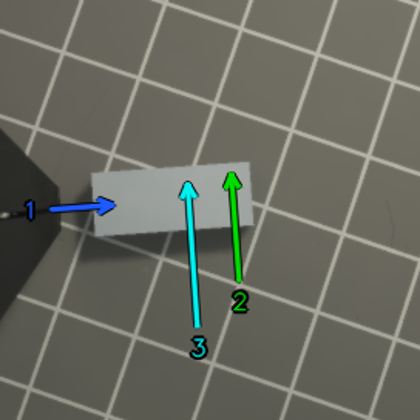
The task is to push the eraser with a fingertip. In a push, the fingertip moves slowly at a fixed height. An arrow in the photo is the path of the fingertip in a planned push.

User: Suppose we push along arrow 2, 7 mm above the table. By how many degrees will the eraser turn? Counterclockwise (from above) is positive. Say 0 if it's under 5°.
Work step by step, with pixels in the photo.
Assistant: The push goes from (239, 280) to (231, 174).
In the photo, it goes mostly up.
The center of mass is at (173, 198).
The push's line passes right of the center of mass.
Pushing up, right of the center of mass, turns it counterclockwise.
Answer: 40
